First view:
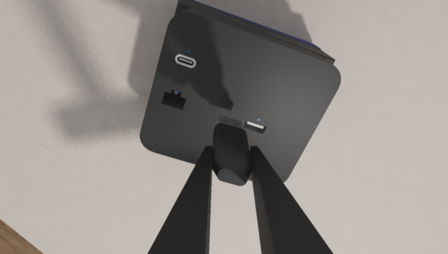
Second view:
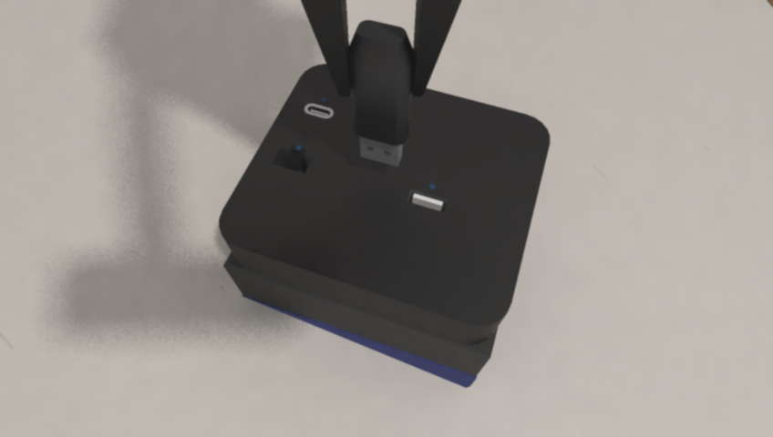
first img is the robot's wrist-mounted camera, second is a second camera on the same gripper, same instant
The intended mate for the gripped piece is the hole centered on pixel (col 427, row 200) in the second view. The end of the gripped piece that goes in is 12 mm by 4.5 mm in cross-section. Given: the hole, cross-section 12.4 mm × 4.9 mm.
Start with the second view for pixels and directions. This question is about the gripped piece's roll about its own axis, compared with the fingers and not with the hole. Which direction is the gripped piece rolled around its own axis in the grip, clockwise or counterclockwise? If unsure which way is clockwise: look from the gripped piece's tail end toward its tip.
clockwise
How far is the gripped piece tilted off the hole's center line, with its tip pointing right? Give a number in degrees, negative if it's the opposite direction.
0
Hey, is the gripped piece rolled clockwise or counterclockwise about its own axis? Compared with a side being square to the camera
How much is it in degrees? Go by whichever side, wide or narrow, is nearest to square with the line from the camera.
clockwise, 18°
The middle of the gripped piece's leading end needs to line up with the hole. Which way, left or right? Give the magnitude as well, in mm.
right, 15 mm
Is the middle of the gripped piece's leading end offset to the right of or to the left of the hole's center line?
left
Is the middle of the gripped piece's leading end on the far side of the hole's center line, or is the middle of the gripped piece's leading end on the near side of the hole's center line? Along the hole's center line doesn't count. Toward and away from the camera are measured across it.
far side
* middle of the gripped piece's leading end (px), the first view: (229, 121)
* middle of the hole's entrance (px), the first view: (254, 127)
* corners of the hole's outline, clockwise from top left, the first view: (246, 120), (266, 126), (263, 134), (243, 127)
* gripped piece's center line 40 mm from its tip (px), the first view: (232, 166)
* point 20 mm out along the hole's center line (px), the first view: (259, 145)
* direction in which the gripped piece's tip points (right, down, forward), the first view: [0.00, -0.45, 0.89]
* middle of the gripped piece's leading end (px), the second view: (381, 156)
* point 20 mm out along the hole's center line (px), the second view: (433, 163)
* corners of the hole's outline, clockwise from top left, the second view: (411, 188), (448, 199), (443, 212), (406, 201)
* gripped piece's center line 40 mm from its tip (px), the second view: (381, 56)
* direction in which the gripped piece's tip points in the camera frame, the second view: [0.00, 0.48, 0.87]
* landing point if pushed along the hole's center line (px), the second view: (381, 177)
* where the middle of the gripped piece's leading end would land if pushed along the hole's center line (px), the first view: (228, 112)
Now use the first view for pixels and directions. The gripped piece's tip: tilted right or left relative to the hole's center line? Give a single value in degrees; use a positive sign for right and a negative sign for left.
0
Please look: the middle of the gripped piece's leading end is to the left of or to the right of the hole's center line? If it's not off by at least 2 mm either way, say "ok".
left
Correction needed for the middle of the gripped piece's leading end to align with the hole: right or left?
right
